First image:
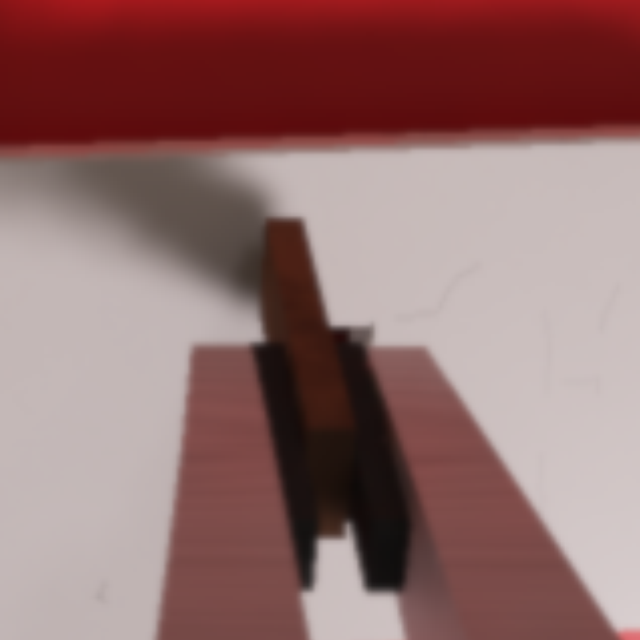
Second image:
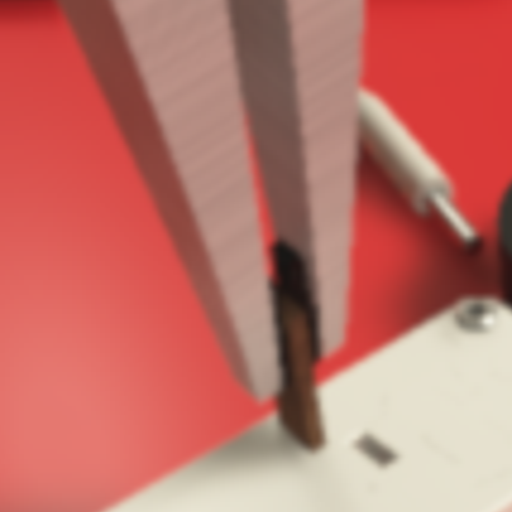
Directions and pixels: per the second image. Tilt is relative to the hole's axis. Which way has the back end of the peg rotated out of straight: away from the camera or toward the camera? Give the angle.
Toward the camera, 15°
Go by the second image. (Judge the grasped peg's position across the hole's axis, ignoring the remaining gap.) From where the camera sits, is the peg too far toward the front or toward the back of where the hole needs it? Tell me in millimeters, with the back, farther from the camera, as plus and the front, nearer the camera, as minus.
+4 mm
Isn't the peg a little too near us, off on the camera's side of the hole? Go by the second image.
No
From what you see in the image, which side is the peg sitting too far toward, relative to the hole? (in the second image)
The left
